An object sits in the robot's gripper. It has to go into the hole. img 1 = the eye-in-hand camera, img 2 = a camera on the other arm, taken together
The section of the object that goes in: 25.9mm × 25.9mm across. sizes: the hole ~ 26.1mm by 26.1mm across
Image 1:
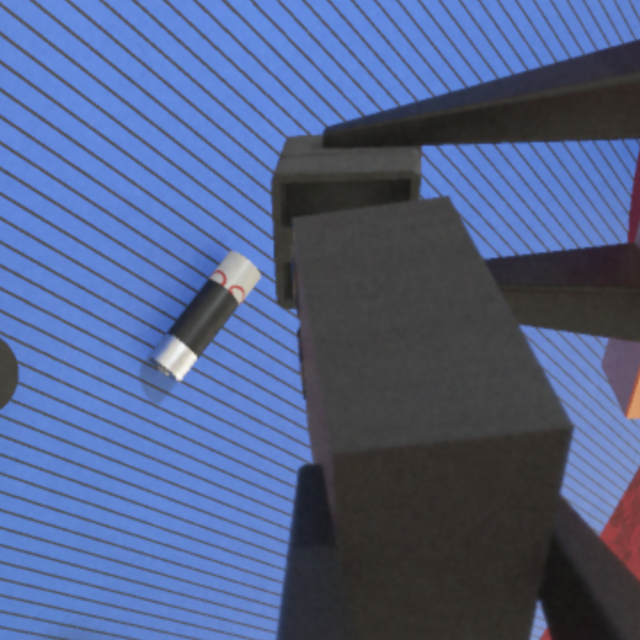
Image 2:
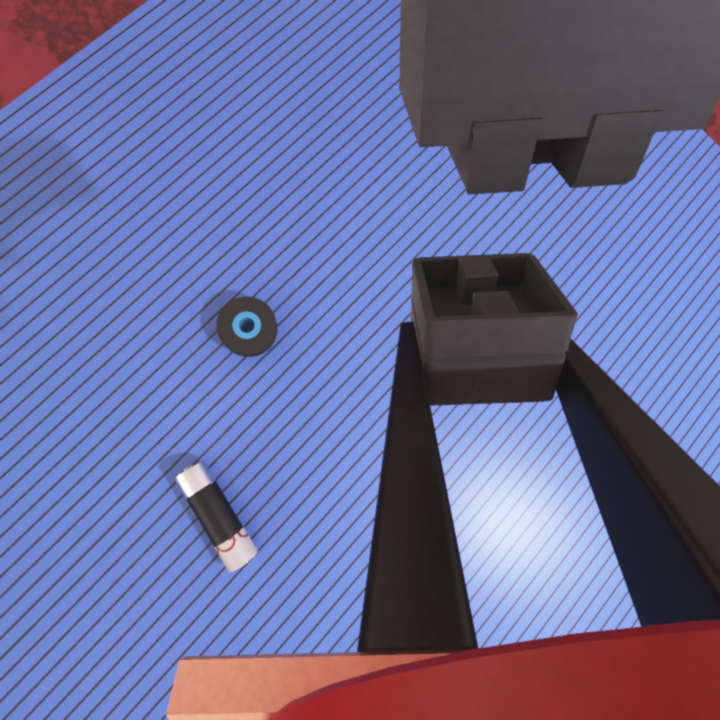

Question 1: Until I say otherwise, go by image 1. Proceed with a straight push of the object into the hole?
No. Swing the object's back end 11 degrees left, pivoting on its leading end. Turn it 2 degrees clockwise, as seen from its back end. Shift the object 5.6 mm left and 2.2 mm away from the camera. Then slide it straight in.
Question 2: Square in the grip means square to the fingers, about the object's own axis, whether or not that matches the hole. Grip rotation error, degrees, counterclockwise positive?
+7°
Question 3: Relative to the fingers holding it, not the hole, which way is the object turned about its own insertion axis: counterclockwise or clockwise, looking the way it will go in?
Counterclockwise
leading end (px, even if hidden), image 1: [364, 300]
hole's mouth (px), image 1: [343, 244]
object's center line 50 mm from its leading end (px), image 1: [411, 469]
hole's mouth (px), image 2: [486, 282]
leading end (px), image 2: [523, 155]
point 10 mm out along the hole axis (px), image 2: [492, 239]
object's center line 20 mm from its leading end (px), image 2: [555, 11]
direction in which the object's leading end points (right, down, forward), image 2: [0.04, 0.67, 0.74]
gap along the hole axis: 27.5 mm
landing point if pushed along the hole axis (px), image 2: [500, 295]
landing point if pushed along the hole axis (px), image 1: [371, 236]
